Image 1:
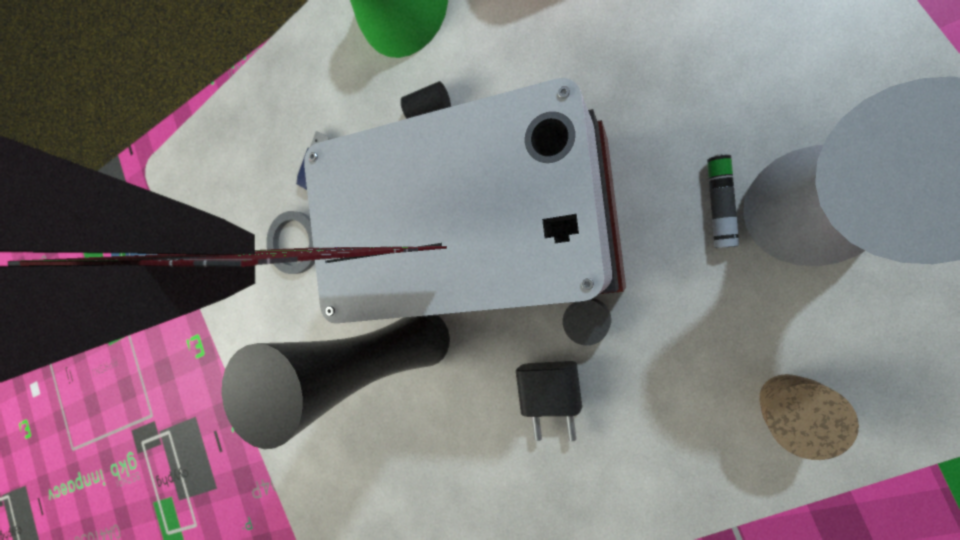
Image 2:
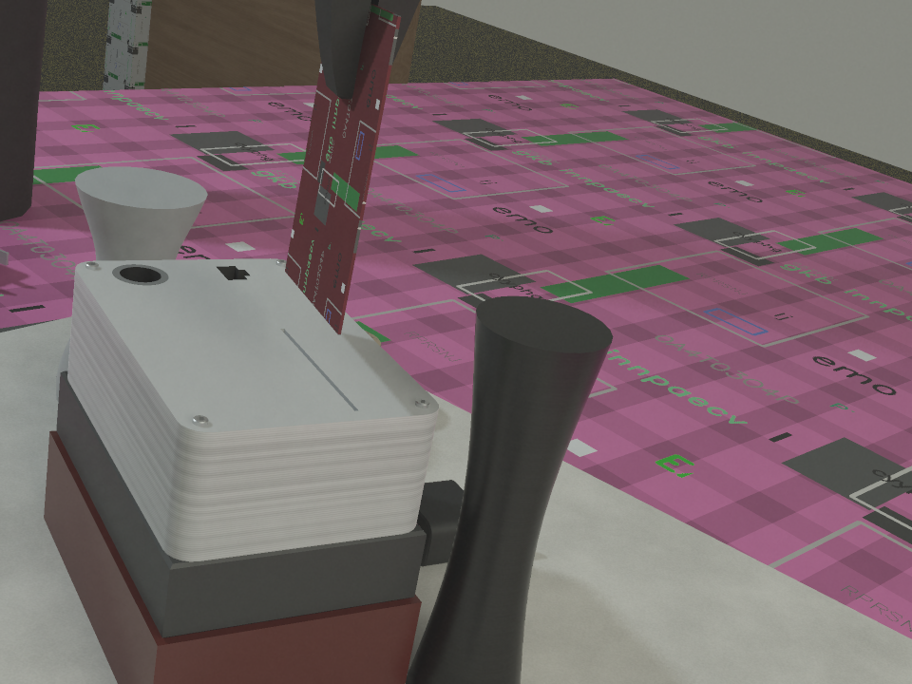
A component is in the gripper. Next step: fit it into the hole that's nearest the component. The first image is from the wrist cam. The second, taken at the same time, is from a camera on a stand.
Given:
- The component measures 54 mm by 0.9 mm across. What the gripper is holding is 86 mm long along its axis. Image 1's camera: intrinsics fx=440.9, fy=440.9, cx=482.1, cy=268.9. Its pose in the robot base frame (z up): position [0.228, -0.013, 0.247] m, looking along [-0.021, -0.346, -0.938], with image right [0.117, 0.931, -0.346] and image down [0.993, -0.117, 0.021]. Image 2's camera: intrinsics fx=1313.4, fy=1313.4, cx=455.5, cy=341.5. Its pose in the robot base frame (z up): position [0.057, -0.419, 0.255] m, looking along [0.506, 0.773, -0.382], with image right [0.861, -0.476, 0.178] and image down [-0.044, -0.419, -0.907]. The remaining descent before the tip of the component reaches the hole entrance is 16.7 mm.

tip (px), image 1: [375, 248]
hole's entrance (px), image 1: [380, 253]
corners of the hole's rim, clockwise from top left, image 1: [327, 260], [439, 243], [439, 246], [327, 263]
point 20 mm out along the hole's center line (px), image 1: [348, 252]
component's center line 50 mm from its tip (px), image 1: [271, 254]
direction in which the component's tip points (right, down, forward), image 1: [0.28, -0.08, 0.96]
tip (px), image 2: [311, 301]
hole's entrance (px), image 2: [317, 367]
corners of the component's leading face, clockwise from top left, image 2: [285, 273], [288, 273], [339, 333], [336, 333]
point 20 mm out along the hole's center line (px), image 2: [327, 303]
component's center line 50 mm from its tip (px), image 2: [341, 132]
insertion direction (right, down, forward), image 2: [-0.18, 0.91, 0.38]
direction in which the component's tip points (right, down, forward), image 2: [-0.20, 0.93, 0.30]
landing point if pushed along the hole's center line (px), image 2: [303, 354]
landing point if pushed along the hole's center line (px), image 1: [400, 249]

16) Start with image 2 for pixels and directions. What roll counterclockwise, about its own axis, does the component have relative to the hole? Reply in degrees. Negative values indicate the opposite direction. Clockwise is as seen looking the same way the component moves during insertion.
-7

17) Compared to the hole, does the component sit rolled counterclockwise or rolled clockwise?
clockwise

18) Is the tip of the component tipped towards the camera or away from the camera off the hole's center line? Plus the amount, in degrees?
towards, 5 degrees

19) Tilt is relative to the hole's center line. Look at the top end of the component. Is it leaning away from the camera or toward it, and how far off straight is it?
Away from the camera, 5 degrees

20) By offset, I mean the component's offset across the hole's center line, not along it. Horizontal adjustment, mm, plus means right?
5 mm

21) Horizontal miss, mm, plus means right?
-5 mm

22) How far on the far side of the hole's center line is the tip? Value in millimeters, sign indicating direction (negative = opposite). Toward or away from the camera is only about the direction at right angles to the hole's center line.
+8

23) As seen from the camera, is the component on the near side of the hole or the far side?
far

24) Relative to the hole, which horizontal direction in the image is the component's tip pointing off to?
Left

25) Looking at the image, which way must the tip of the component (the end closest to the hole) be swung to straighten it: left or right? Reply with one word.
right
